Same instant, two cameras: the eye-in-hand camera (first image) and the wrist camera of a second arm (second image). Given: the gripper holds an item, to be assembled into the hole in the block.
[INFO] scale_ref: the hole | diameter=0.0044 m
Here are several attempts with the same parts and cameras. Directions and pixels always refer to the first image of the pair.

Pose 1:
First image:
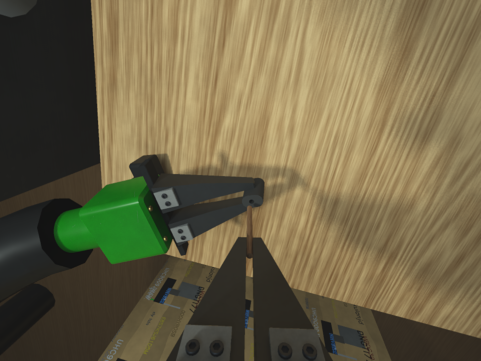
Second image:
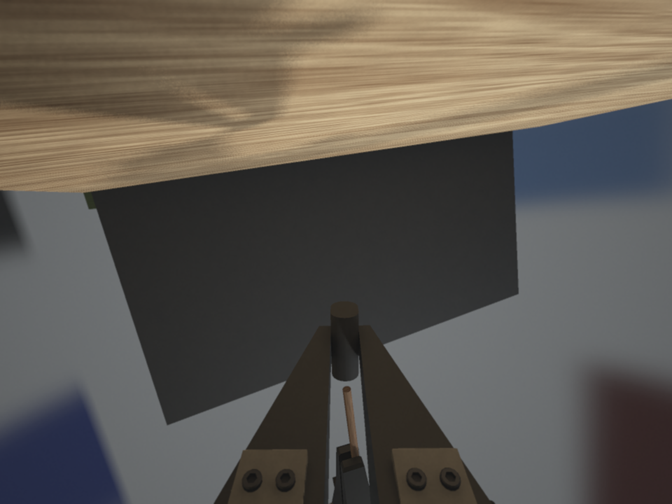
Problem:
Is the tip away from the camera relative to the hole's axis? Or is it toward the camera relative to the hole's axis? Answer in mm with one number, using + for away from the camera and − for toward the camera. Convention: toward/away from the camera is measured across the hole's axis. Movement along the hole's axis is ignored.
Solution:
-0.4
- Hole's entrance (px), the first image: (251, 201)

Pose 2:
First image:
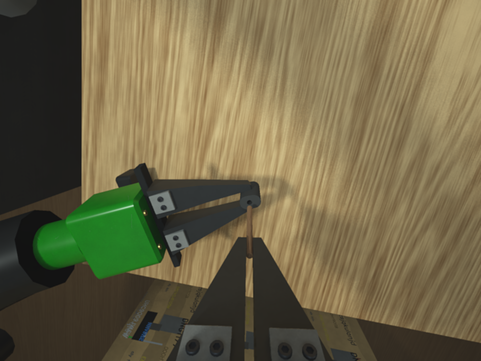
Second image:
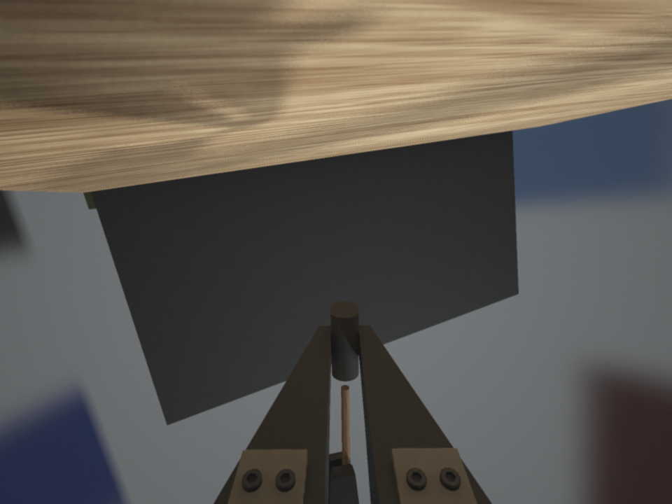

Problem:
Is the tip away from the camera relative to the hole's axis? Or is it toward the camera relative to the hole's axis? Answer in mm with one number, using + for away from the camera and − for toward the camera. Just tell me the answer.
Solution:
0.0
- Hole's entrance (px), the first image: (249, 202)

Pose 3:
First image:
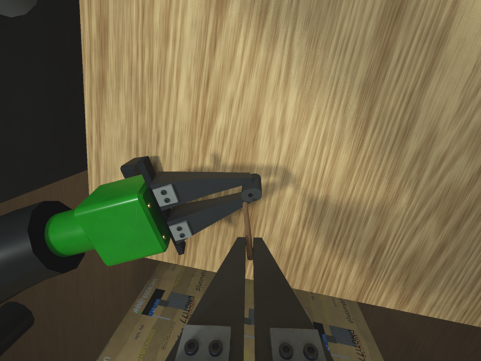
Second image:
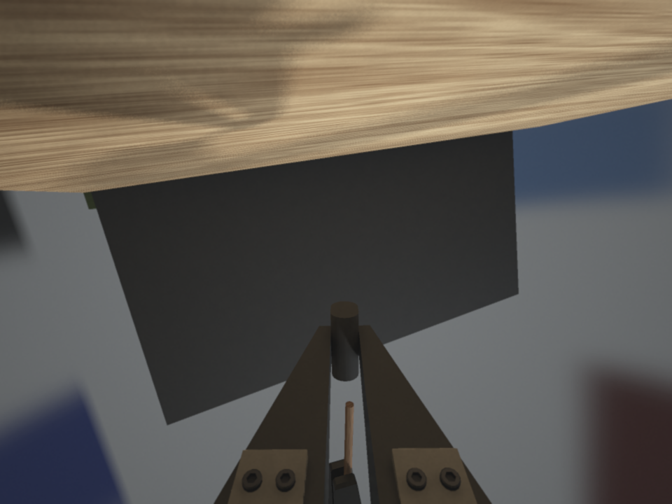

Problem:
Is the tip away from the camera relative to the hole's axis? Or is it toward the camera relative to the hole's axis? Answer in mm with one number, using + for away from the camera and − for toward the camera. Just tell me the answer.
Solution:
-0.9
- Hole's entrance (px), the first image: (250, 195)

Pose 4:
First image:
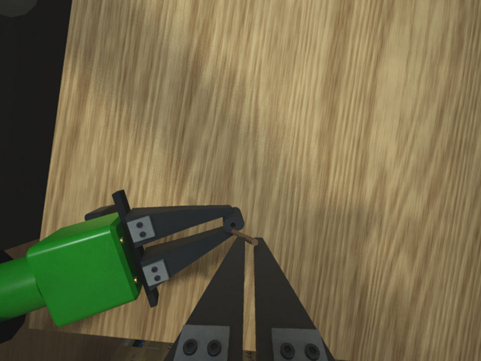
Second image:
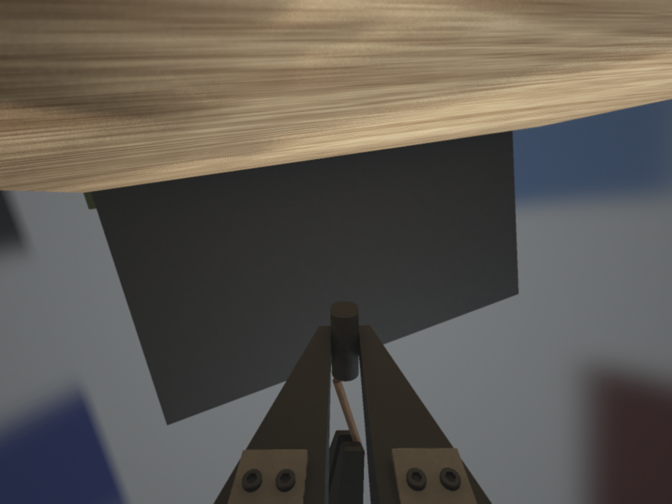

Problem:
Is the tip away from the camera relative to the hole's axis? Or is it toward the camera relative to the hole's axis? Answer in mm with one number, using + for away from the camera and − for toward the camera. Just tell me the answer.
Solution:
4.1
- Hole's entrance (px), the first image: (233, 225)

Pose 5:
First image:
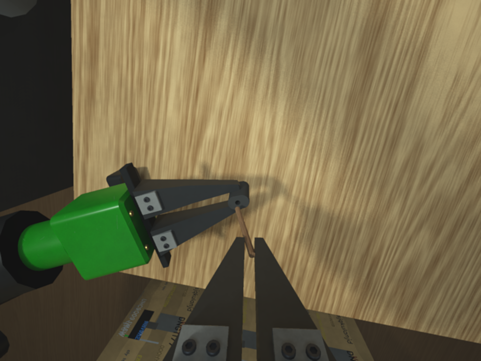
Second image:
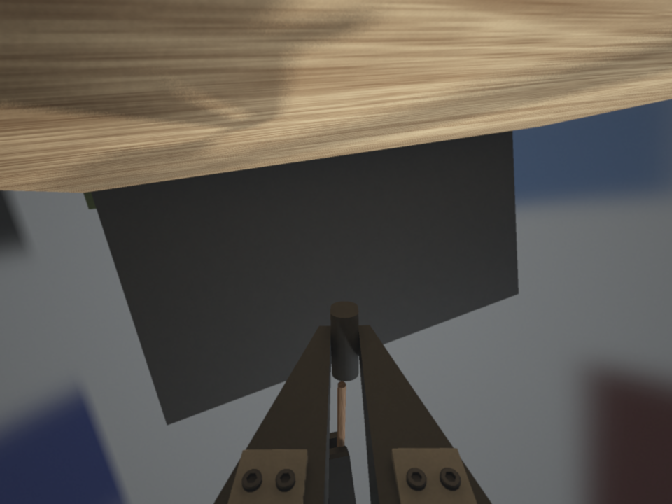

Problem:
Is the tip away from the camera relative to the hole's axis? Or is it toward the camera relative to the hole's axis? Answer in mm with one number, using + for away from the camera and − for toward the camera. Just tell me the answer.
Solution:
1.6
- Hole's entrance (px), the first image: (237, 202)
